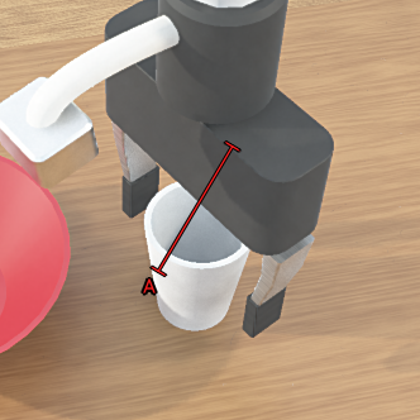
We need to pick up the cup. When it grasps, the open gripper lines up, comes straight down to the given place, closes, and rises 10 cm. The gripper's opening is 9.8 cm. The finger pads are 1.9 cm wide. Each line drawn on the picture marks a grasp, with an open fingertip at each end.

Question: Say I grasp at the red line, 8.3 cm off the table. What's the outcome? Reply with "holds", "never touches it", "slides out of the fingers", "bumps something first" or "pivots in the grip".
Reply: never touches it
